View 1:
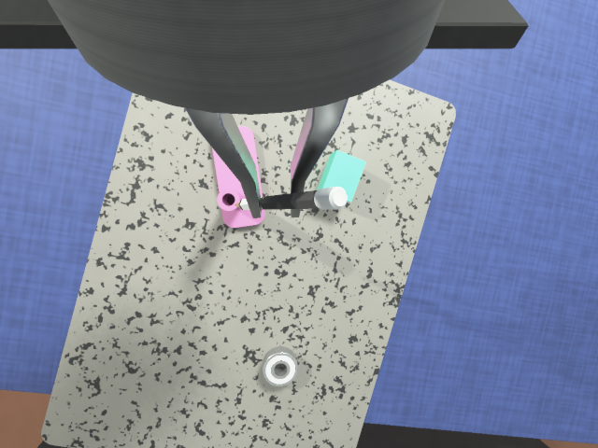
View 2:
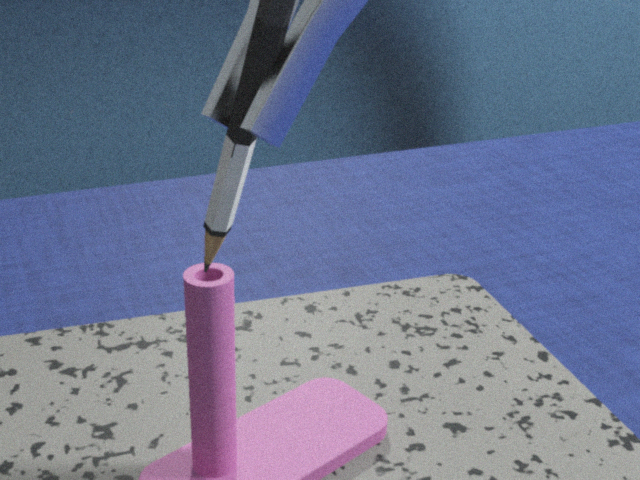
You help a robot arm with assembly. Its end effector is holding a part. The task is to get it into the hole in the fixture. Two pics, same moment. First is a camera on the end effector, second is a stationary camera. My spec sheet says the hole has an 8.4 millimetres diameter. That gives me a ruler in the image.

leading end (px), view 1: x=235, y=205
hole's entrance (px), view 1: x=228, y=199
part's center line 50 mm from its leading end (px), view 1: x=266, y=202
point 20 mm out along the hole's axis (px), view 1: x=225, y=199
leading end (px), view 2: x=205, y=271
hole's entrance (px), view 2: x=208, y=274
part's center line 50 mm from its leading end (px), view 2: x=242, y=134
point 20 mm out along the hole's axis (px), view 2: x=206, y=212
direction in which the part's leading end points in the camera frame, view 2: [-0.27, 0.70, 0.66]
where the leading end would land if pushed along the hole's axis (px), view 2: x=205, y=284
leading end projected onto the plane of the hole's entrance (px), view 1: x=235, y=204

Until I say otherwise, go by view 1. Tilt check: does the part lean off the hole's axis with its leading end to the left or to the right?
left

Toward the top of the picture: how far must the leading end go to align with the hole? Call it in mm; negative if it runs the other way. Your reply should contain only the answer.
3.4

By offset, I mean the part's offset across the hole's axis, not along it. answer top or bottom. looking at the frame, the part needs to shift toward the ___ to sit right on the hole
top

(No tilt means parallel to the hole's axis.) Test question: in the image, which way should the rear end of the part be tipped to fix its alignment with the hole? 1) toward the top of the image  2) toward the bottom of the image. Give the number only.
2

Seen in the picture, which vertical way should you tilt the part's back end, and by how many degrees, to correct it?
Down, 2°

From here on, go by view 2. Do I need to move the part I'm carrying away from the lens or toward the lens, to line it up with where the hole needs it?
I need to move it away from the lens.
